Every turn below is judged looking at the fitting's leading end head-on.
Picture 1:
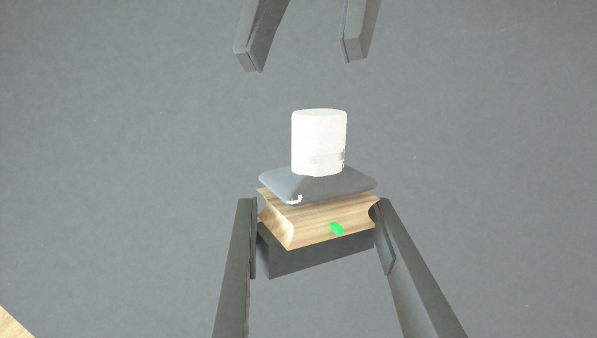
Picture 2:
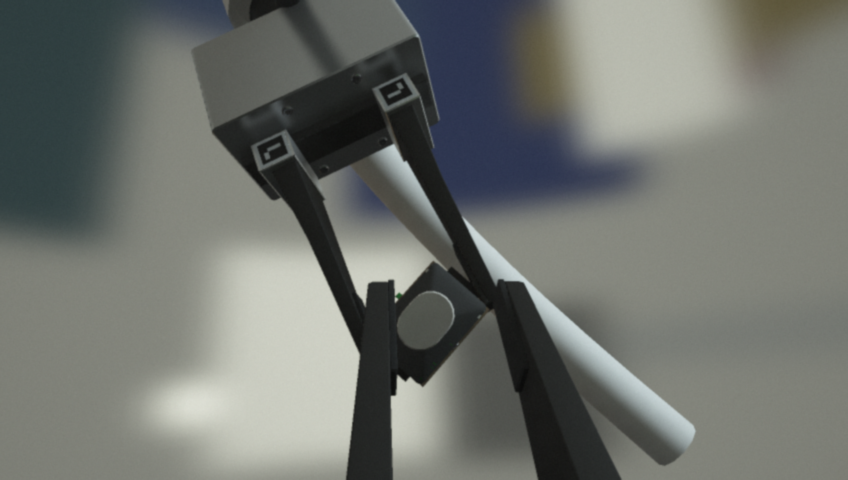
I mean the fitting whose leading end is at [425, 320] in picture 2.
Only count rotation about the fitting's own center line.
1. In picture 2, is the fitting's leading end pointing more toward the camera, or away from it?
toward
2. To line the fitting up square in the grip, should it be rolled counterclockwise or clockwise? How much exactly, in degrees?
22° clockwise
